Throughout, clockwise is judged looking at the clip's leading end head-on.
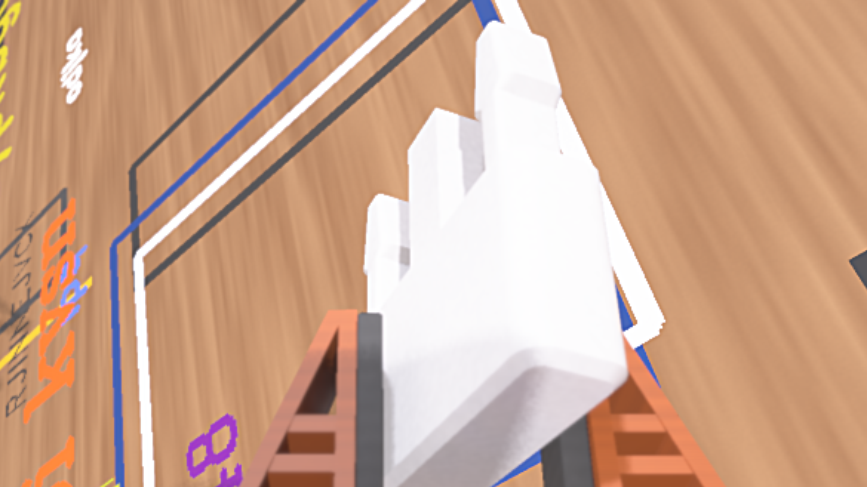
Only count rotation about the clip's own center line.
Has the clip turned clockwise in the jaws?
No
